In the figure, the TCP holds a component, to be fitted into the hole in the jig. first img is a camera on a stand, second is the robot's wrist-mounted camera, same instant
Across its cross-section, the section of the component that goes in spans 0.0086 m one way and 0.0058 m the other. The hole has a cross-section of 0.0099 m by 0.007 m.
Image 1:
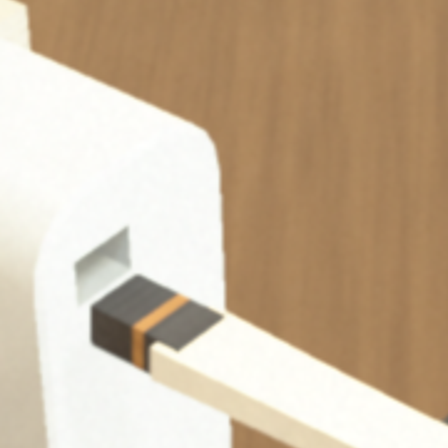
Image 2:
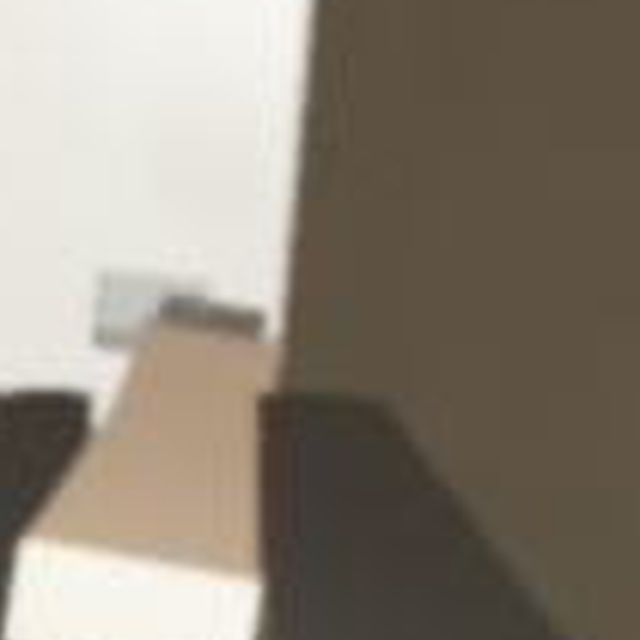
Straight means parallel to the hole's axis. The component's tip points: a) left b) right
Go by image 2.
b
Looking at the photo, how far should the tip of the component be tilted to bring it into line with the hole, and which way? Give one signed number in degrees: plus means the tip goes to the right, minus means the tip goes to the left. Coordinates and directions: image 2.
-2°
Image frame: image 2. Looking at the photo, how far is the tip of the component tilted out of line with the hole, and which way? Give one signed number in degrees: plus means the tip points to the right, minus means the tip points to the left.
2°
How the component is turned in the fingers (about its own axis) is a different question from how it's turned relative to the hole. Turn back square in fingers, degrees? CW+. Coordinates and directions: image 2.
-9°
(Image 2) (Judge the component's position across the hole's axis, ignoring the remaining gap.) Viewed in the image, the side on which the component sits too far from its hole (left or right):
Right
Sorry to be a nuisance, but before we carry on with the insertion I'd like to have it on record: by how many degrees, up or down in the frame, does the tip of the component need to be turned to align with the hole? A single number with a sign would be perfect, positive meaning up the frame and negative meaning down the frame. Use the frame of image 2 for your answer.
+2°
